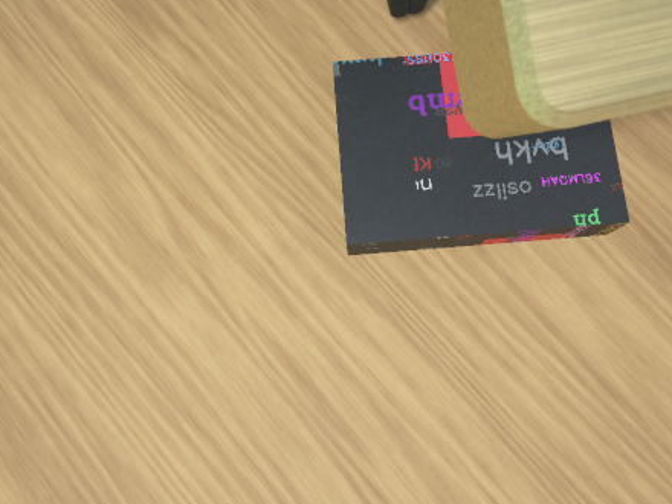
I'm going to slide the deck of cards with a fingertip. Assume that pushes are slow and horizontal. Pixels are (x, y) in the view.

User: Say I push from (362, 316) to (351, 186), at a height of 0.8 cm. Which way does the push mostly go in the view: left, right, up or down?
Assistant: up

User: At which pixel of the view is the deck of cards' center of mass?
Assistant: (470, 149)

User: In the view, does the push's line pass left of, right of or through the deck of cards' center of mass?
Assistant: Left of it

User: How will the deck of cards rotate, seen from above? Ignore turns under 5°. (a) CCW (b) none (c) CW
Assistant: c
